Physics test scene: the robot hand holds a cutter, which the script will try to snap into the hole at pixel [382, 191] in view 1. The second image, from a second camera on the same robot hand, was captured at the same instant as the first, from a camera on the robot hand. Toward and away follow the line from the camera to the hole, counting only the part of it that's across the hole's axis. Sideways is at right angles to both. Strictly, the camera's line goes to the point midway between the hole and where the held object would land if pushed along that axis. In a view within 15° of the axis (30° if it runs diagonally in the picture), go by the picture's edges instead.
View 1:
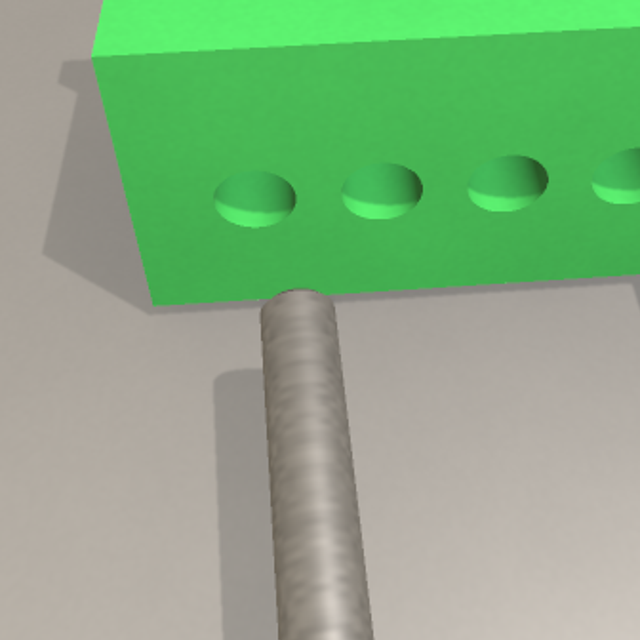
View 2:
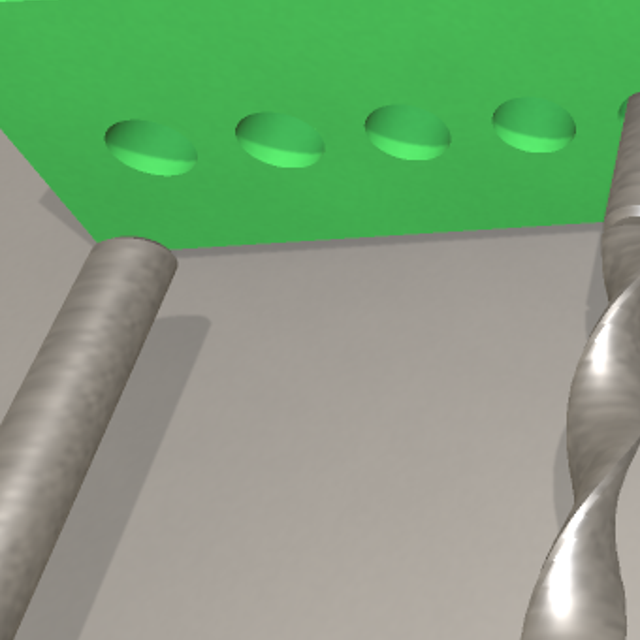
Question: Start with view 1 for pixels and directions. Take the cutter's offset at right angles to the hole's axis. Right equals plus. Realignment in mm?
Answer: 8.1 mm
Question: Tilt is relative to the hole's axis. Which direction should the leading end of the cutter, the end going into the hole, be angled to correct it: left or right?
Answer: right
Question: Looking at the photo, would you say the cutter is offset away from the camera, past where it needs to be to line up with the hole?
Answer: Yes
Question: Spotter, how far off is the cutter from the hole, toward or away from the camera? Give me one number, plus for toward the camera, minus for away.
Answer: -1.2 mm
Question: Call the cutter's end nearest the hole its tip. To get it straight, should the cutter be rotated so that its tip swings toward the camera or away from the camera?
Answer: Away from the camera
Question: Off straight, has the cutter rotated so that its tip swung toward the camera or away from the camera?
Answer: Toward the camera
